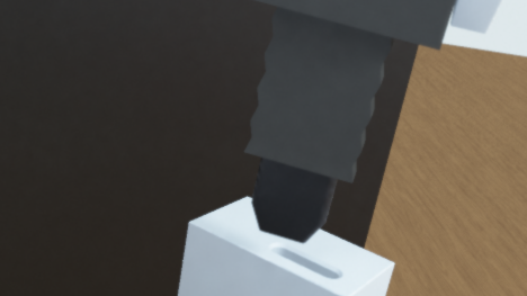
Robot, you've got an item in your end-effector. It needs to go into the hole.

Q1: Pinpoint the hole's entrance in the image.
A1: [305, 260]
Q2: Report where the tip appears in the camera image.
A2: [282, 235]
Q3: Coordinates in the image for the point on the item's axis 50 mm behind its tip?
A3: [322, 75]
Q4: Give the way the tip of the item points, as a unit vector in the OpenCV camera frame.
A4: [-0.21, 0.86, 0.47]
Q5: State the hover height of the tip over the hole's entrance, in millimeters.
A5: 8.9 mm
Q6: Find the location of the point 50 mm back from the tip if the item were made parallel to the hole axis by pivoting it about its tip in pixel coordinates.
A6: [317, 72]
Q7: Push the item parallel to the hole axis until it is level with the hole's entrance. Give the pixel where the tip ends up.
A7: [277, 260]
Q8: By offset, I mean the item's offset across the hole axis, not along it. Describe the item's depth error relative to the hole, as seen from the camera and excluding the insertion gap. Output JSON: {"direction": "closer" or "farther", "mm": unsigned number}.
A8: {"direction": "closer", "mm": 4.4}
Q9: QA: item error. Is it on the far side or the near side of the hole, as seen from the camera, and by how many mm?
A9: Near side, 4.4 mm
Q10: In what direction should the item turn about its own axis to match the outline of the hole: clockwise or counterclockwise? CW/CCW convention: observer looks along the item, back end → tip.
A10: Clockwise
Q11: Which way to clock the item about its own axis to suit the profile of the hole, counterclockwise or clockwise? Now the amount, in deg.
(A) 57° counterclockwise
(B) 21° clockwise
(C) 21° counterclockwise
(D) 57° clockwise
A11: B
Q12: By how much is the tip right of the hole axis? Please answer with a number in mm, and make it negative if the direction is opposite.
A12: -8.4
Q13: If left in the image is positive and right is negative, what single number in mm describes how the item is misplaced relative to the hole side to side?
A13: +8.4 mm
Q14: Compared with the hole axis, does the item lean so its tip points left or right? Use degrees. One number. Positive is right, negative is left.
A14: -2
